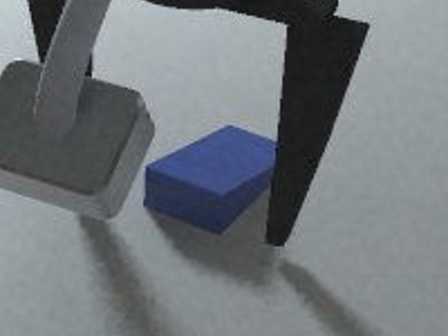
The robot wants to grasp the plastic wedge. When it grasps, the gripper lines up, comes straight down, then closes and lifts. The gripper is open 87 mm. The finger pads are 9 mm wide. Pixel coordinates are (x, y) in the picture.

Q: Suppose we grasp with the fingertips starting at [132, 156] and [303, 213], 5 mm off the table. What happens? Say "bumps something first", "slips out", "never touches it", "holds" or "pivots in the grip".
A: holds
